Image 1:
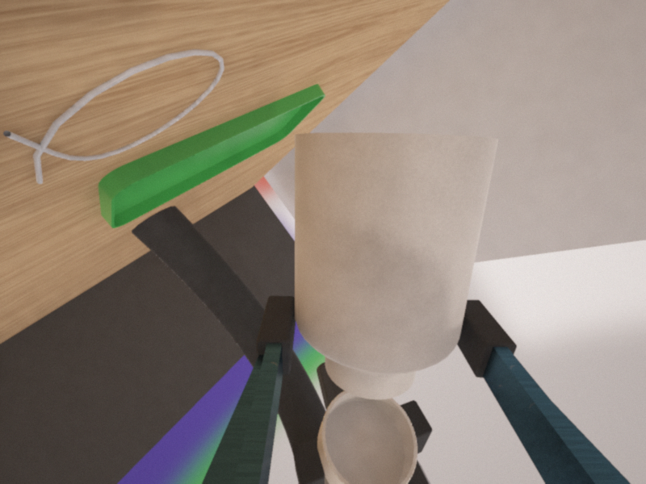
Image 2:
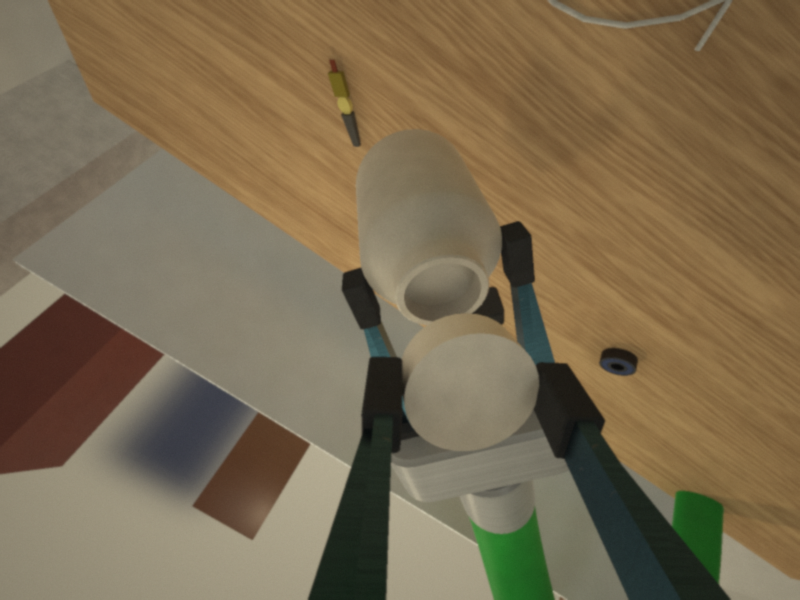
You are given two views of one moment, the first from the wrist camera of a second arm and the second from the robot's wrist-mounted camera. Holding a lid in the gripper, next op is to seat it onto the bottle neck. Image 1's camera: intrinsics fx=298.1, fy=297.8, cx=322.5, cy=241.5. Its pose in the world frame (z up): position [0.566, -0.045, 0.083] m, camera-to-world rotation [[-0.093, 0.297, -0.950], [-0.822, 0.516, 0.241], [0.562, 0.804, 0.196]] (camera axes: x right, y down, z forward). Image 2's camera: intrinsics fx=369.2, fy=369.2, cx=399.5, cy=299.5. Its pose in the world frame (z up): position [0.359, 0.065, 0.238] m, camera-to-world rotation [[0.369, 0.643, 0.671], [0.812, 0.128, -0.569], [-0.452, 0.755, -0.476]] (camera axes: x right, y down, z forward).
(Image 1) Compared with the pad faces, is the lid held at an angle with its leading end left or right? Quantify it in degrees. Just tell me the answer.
6 degrees right
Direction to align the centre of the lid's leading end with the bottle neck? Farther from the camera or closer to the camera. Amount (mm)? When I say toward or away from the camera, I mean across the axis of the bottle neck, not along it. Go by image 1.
6.2 mm farther
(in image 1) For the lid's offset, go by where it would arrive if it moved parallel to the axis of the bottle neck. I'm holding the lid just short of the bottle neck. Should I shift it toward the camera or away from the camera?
I should shift it away from the camera.
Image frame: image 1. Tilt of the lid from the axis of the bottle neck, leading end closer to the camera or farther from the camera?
Closer
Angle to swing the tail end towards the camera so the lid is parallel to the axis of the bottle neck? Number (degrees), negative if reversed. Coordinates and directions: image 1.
+21
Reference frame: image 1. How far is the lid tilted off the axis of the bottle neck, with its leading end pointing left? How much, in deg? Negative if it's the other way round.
-11
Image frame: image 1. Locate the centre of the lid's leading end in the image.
(369, 435)
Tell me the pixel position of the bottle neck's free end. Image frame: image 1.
(369, 365)
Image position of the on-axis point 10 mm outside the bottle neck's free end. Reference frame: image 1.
(367, 384)
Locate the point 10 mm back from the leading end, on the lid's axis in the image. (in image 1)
(364, 442)
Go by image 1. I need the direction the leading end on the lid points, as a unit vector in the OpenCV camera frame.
[0.13, -0.75, -0.64]
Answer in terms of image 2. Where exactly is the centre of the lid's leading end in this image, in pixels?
(459, 369)
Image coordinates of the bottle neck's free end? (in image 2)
(442, 294)
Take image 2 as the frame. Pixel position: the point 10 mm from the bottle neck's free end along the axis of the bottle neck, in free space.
(448, 312)
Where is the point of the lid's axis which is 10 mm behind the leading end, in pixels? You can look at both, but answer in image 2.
(467, 385)
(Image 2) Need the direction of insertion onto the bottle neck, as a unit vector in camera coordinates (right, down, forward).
[-0.11, -0.69, 0.72]
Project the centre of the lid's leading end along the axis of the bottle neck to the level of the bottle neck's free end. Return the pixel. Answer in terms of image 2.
(442, 306)
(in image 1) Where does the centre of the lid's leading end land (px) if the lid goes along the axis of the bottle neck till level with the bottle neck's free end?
(375, 377)
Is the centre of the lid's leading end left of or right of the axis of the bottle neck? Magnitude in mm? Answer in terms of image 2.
1.5 mm left
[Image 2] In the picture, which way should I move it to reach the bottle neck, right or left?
right
